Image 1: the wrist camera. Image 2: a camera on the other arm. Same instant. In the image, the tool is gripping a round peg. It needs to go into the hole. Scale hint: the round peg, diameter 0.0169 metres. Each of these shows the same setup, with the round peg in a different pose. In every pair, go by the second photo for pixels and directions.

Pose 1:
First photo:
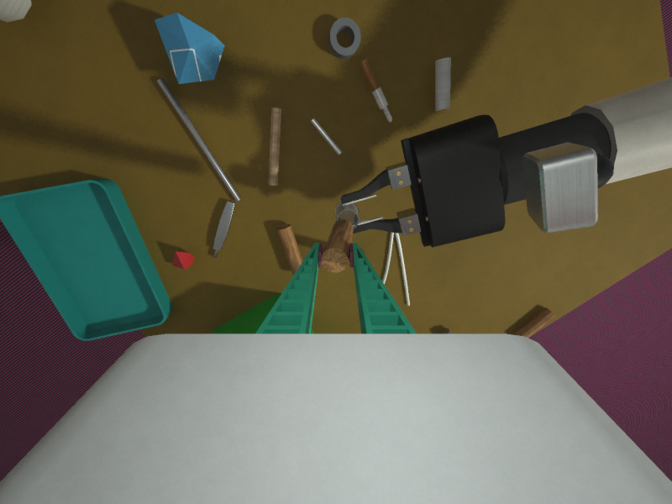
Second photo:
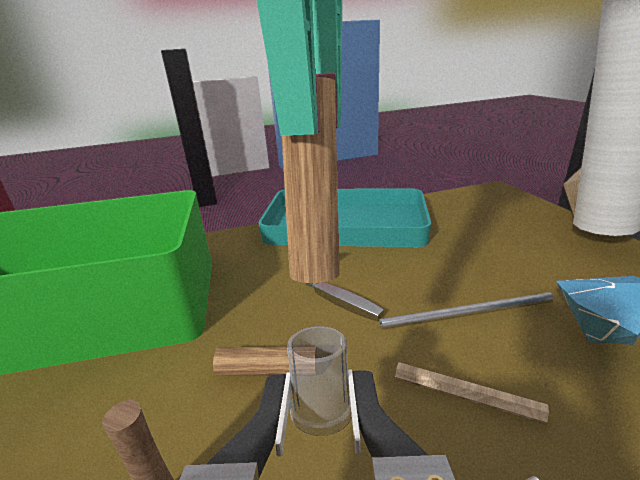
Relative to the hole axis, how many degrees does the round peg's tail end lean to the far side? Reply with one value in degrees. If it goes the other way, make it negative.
+6
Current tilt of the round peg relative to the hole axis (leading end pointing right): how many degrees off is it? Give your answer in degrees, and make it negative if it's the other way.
-2
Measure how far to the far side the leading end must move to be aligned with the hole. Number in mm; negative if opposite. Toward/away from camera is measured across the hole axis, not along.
-4.8

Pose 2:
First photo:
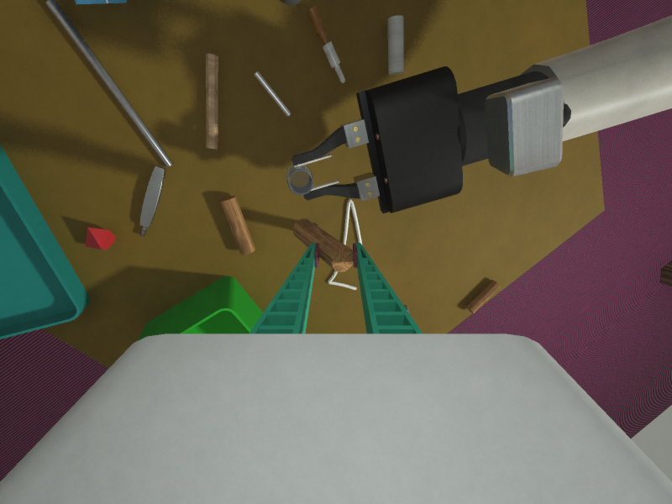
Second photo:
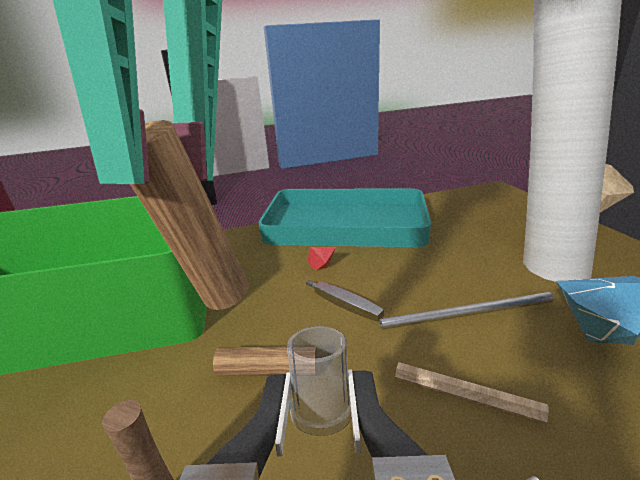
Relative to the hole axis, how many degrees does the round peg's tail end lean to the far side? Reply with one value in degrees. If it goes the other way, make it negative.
-19
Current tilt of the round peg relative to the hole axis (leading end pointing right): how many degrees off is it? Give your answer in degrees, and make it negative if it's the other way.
+12
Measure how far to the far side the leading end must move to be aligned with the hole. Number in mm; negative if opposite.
-16.0

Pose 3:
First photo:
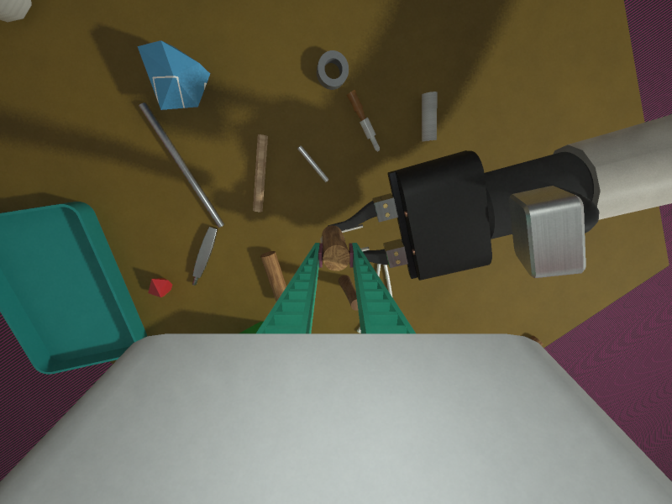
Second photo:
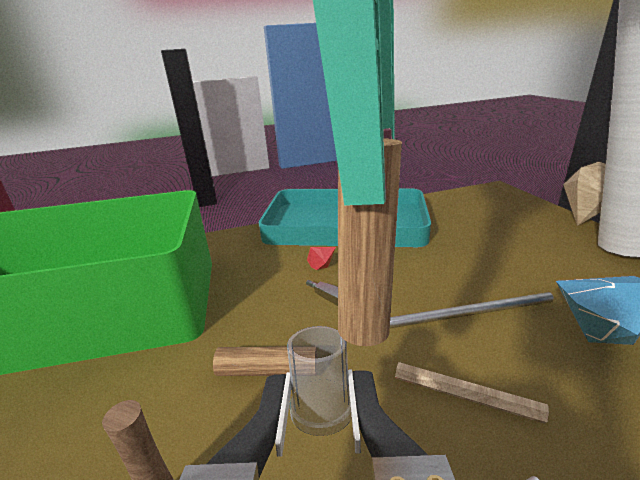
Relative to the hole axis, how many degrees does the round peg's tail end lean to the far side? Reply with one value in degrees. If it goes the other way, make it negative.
-3
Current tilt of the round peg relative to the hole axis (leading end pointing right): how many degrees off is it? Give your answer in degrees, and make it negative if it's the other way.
-3
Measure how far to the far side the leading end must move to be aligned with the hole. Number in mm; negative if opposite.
+3.4
